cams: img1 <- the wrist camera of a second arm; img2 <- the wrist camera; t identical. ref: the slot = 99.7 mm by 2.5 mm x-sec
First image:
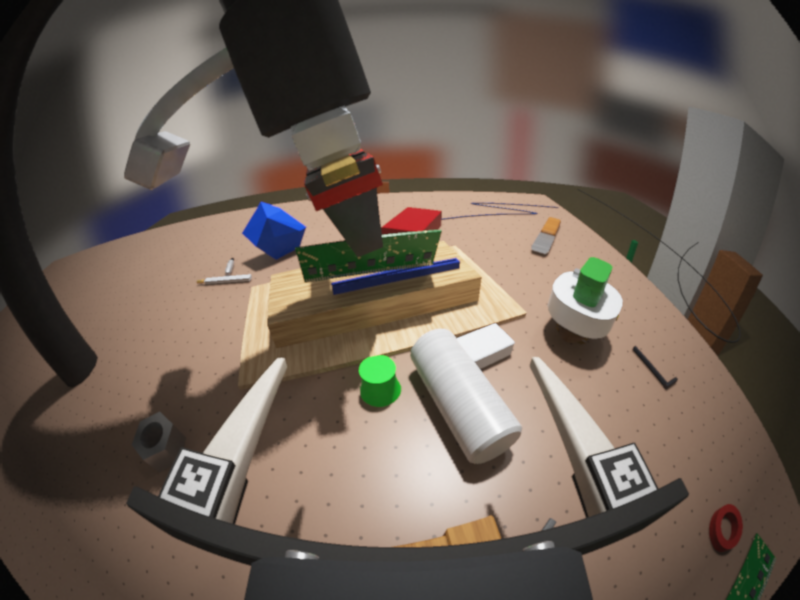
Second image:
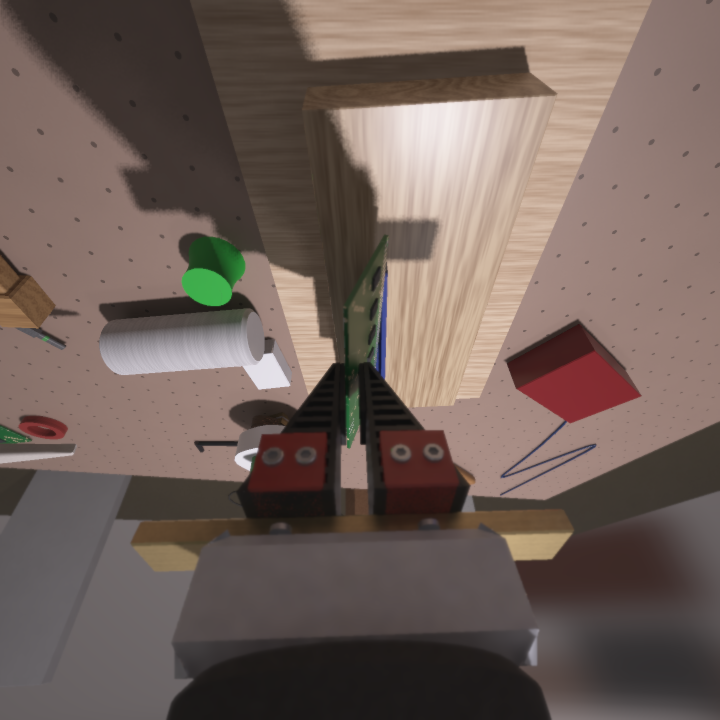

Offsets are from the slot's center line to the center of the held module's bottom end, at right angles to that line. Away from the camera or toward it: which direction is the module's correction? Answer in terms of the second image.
Away from the camera.
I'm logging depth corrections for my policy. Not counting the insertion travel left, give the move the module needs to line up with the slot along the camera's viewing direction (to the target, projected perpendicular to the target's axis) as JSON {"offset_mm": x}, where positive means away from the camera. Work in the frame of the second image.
{"offset_mm": 22.1}
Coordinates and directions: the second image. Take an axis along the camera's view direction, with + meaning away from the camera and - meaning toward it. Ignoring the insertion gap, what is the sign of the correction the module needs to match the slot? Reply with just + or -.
+
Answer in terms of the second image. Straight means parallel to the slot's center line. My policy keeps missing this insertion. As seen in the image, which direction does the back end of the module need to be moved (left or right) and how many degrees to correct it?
Right, 22 degrees
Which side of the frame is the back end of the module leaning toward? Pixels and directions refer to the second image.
Left
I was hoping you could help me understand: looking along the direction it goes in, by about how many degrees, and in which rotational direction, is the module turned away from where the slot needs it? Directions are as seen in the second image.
4° clockwise
